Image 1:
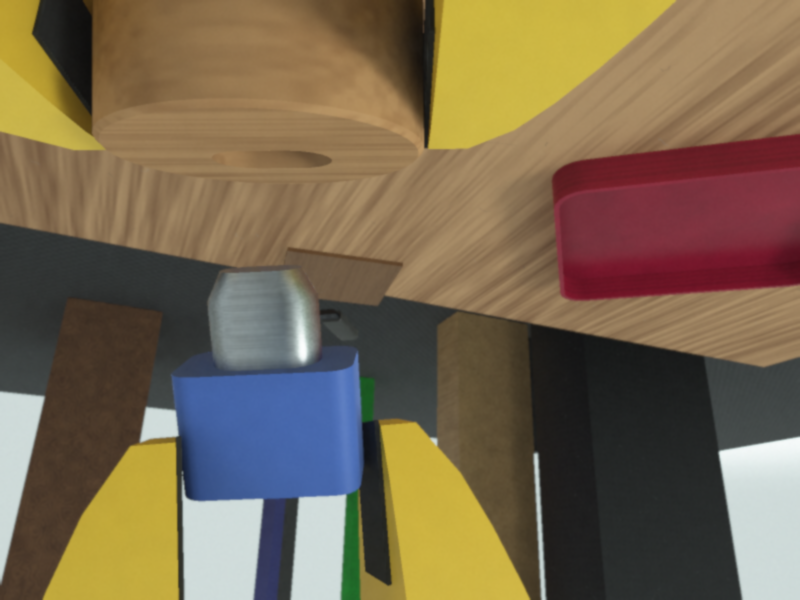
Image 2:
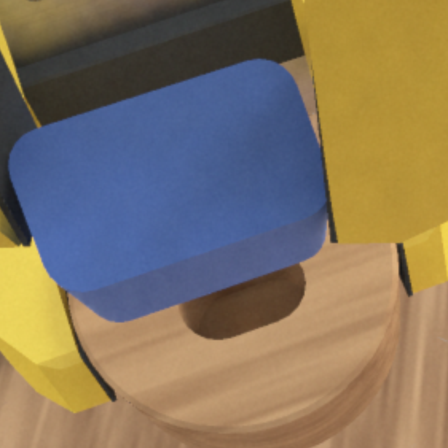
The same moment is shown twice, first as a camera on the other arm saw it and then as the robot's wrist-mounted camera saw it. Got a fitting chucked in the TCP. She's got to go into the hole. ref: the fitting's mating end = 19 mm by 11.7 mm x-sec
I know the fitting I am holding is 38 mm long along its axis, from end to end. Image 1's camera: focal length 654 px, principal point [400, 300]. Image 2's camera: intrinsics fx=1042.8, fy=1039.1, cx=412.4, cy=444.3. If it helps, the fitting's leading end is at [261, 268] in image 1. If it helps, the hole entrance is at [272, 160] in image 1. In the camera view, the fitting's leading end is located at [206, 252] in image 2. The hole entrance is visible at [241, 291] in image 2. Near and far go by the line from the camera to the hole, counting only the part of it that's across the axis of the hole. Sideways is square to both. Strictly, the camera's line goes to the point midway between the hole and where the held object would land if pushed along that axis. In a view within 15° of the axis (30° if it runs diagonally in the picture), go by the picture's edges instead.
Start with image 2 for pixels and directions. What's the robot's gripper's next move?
Swing the fitting's tail end 11° farther from the camera, pivoting on its tip. Shift the fitting 2.0 mm right. Then slide it straight in.

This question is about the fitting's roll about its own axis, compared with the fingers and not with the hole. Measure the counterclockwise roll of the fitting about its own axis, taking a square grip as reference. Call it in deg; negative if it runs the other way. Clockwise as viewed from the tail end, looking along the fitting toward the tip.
19
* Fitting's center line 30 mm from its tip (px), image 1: [274, 434]
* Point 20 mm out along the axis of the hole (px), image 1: [272, 275]
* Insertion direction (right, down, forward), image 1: [0.00, -1.00, 0.01]
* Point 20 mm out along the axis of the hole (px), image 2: [218, 244]
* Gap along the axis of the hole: 18.8 mm
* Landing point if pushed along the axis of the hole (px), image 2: [229, 296]
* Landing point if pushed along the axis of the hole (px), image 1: [261, 160]
